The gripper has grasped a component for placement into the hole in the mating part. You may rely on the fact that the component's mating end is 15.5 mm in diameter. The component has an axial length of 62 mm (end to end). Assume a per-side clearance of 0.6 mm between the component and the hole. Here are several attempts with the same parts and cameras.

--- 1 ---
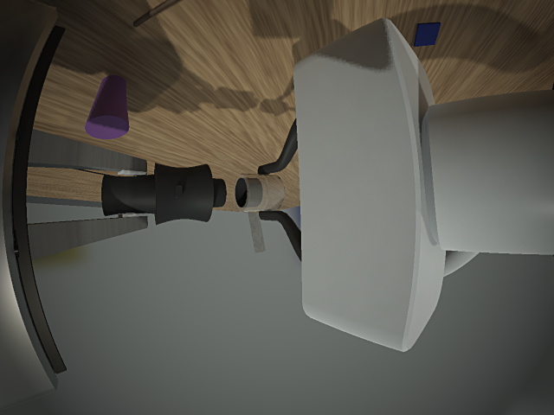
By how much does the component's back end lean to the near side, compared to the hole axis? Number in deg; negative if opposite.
0
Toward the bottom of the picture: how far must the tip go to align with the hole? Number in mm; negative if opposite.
0.0
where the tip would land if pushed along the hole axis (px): (240, 192)

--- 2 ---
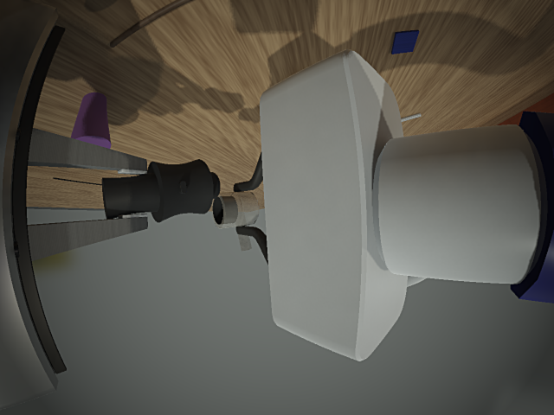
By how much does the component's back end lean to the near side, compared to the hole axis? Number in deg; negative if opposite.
+10
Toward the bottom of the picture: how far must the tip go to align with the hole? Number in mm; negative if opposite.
+15.0
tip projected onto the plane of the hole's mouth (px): (218, 185)

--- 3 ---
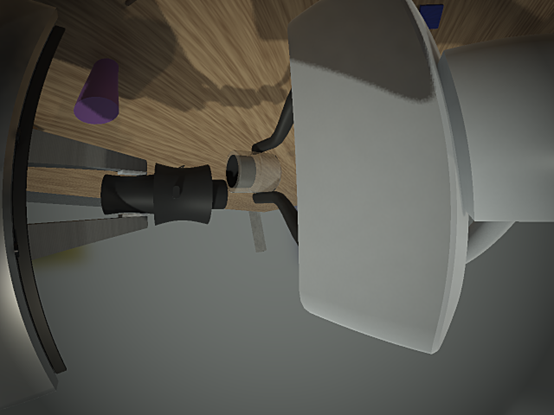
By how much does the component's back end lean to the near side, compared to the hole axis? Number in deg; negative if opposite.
-5
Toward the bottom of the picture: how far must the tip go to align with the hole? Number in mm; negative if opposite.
-11.9
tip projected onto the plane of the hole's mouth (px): (227, 194)

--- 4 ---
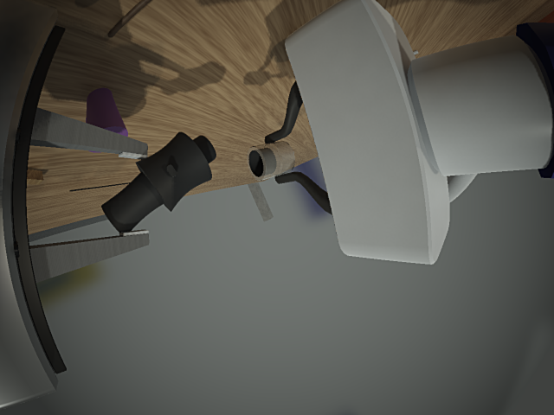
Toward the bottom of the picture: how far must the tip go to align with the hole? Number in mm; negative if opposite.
+15.7
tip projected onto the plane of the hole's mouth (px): (252, 137)

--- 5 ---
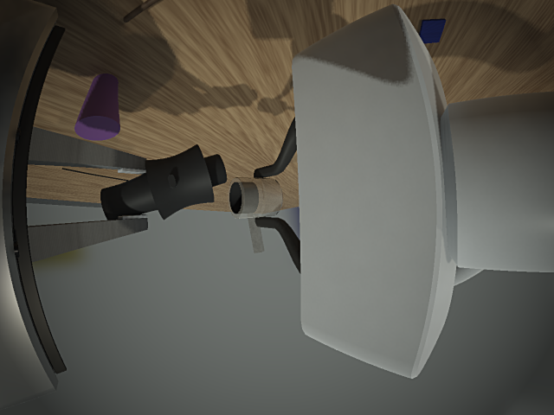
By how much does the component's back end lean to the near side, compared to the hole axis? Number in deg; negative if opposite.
-9
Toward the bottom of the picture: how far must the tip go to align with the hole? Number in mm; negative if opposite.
+15.3
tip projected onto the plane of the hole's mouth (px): (234, 168)

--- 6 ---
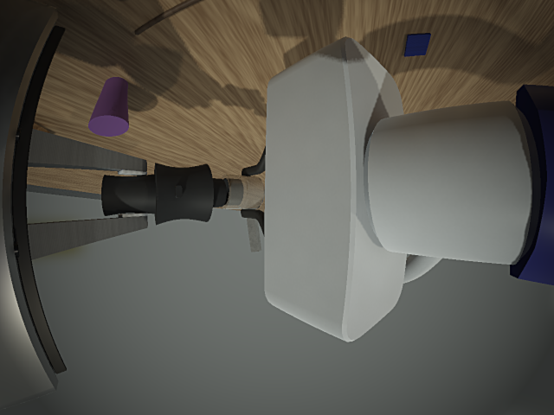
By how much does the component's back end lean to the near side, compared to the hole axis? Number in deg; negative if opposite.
0
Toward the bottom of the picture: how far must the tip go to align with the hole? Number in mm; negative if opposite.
-0.7
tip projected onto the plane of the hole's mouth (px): (234, 193)

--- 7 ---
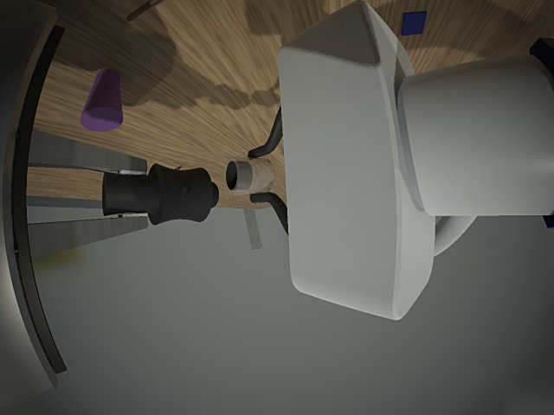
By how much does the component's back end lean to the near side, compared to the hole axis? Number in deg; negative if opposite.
+16
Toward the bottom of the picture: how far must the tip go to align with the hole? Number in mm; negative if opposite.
-11.0
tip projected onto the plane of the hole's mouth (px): (227, 194)

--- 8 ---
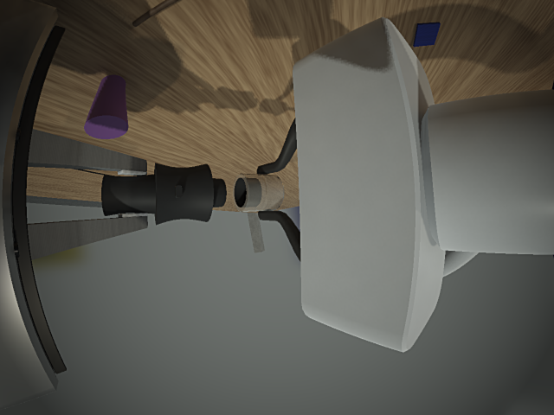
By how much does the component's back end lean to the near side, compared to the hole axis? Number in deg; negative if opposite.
0
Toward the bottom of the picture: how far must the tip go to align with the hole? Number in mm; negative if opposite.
0.0
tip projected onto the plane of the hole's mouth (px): (239, 192)
